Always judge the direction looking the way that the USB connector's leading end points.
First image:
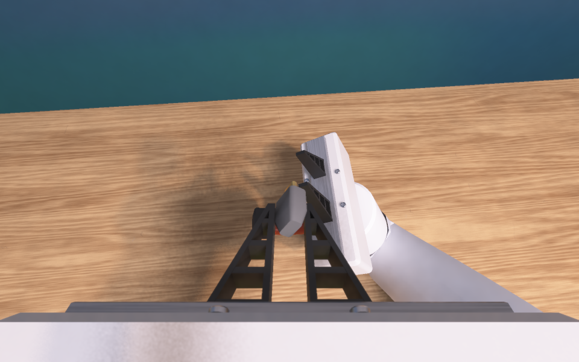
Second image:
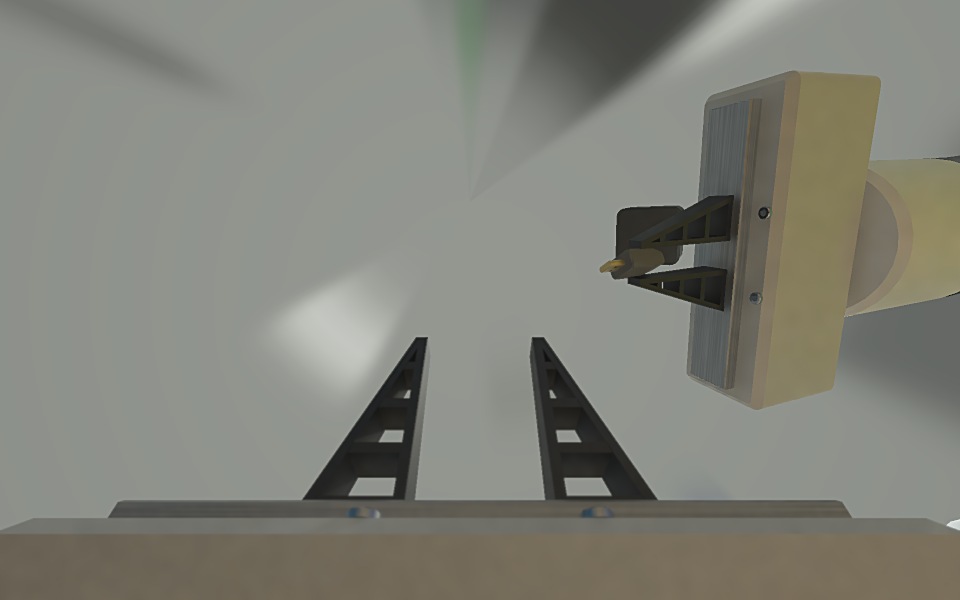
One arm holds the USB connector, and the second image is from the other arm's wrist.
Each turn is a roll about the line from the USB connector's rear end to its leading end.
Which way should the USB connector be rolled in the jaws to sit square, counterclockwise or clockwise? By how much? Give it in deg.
Counterclockwise, 30.4°

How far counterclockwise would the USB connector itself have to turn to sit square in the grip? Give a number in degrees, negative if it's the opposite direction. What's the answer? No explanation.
+30.4

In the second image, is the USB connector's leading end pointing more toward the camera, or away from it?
Toward
